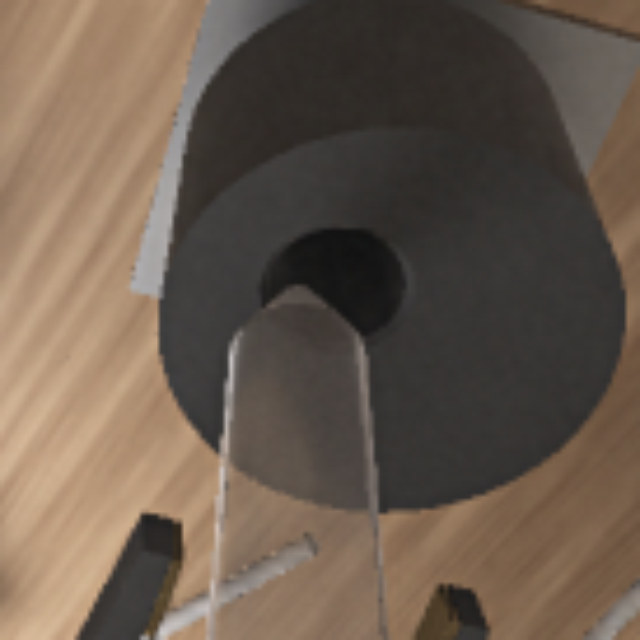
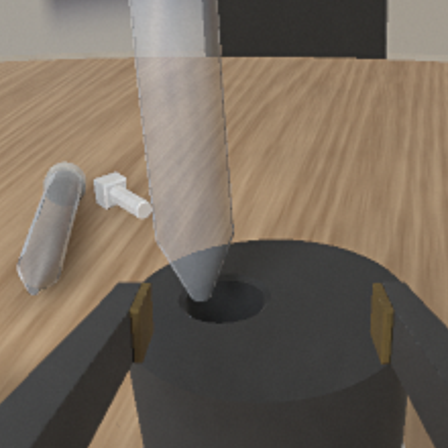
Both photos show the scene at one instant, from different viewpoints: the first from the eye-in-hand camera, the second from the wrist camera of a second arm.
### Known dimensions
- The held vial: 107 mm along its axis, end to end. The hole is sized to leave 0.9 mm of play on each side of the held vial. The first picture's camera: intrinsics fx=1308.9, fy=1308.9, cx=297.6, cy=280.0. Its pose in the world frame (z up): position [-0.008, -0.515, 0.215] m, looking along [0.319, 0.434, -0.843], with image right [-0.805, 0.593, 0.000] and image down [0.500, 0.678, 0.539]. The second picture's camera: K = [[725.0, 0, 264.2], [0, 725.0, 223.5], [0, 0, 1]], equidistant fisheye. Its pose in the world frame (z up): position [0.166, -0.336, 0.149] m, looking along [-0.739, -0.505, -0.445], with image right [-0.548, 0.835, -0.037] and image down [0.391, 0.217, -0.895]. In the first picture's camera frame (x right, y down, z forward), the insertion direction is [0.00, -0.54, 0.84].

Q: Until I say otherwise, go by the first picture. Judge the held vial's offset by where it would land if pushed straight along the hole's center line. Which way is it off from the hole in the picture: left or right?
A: Left
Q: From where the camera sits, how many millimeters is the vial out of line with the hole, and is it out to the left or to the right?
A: 5.8 mm, to the left
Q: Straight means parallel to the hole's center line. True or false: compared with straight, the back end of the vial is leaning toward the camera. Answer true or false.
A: true
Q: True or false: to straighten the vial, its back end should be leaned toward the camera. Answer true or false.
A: false
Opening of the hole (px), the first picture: [337, 291]
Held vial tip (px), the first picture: [297, 299]
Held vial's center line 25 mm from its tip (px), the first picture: [297, 399]
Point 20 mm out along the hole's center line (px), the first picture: [341, 374]
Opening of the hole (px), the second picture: [224, 297]
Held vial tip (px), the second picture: [201, 296]
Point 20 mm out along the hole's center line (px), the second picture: [218, 223]
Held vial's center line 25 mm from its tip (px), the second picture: [191, 199]
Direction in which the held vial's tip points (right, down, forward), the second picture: [0.05, 0.91, 0.40]
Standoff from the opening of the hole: 1.7 mm
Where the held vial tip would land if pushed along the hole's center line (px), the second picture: [201, 302]
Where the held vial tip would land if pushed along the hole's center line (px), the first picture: [297, 292]
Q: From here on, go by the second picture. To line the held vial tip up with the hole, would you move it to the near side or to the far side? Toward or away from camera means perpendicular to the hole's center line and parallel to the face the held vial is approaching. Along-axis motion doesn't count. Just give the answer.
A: Far side
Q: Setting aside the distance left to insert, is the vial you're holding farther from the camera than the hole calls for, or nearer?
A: Nearer
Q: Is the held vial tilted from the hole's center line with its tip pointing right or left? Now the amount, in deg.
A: Right, 1°
